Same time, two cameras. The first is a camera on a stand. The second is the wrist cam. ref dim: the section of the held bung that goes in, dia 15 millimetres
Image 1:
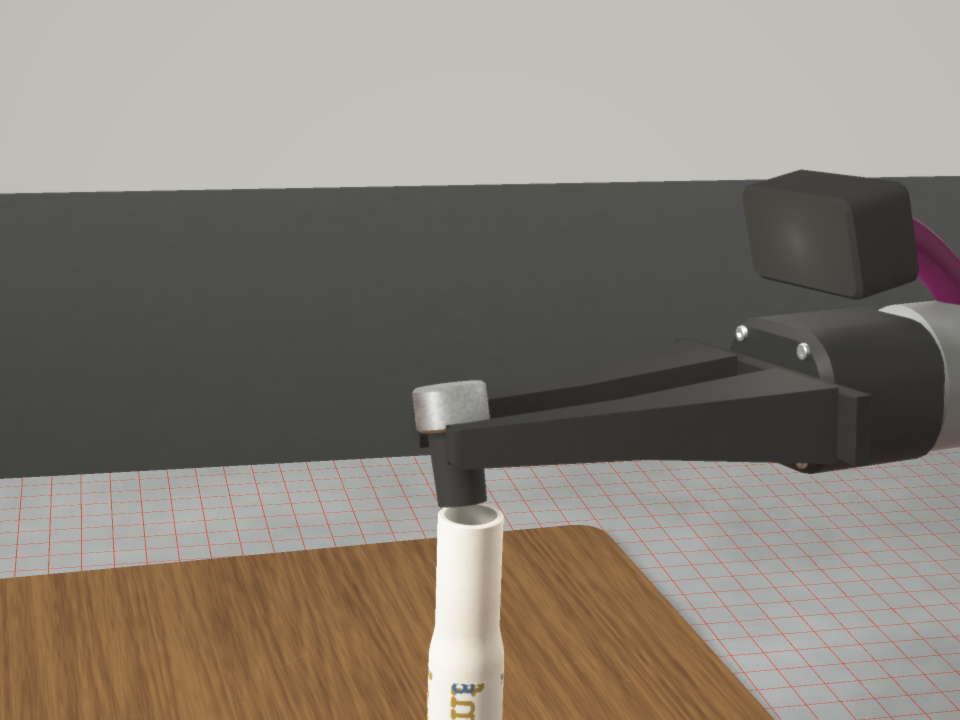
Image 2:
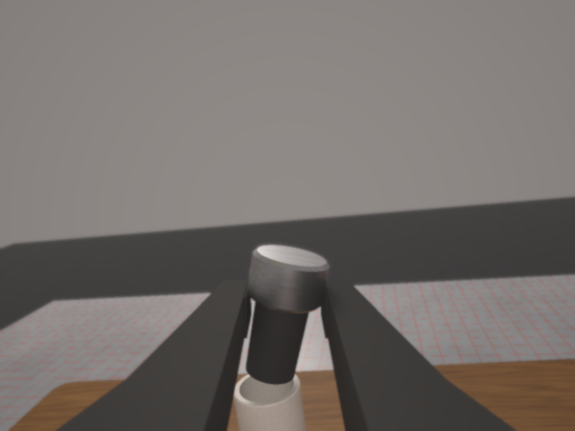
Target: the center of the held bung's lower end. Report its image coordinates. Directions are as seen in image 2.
[270, 370]

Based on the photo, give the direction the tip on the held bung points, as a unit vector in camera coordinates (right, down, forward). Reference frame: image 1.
[0.12, 0.99, 0.04]

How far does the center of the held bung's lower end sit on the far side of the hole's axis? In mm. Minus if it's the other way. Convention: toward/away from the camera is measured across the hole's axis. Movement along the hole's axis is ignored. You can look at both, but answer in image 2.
1.9

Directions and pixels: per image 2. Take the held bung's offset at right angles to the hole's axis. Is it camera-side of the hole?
No.

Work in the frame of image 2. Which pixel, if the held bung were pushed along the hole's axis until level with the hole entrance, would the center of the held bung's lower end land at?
[271, 380]

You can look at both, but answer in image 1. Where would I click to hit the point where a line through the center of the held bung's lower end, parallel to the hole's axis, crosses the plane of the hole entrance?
[462, 513]

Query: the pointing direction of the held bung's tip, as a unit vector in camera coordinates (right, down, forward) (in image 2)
[-0.18, 0.97, 0.17]

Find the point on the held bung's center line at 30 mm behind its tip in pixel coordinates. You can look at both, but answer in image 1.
[450, 399]

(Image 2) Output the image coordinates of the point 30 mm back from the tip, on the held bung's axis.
[289, 269]

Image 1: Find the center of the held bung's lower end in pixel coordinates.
[462, 503]

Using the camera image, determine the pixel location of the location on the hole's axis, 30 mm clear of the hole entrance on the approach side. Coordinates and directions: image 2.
[251, 284]

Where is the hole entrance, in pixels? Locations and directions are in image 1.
[470, 514]

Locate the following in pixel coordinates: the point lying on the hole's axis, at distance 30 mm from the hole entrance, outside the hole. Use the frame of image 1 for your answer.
[473, 415]

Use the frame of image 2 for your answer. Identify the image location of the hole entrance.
[266, 385]

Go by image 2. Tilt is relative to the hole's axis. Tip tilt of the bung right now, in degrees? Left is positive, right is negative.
+17°
